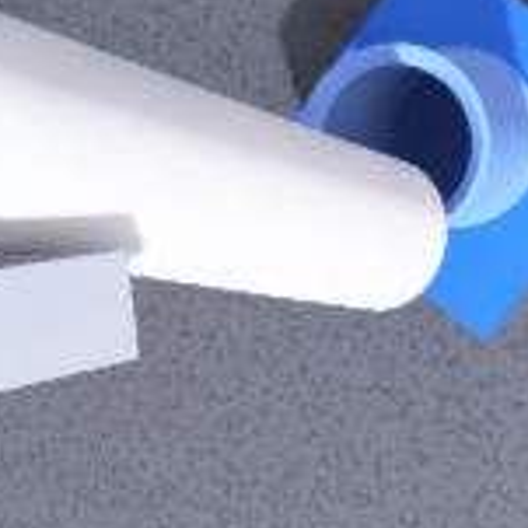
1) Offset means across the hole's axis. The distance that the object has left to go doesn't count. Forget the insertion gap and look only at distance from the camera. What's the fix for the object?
Move it toward the camera.
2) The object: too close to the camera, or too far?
Too far
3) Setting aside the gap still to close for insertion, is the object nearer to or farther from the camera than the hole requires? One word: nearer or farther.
farther
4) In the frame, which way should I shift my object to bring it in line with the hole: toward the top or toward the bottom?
top
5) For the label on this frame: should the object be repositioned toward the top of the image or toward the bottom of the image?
Top
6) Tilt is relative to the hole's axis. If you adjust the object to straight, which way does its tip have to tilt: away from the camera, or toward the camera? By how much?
Away from the camera, 14 degrees
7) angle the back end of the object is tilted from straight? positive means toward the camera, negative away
-14°
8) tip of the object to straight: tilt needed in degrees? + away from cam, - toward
+14°
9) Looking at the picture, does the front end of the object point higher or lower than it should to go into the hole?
lower
